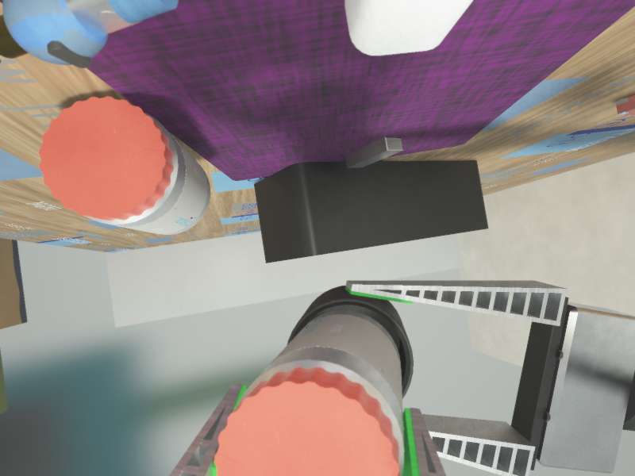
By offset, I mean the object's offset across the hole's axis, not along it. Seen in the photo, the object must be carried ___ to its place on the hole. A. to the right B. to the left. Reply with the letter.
A

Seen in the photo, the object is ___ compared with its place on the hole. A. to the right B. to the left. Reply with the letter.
B

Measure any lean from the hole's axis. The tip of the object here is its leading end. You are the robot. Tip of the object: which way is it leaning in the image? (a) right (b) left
a

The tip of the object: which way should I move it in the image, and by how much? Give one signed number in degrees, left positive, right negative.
4°
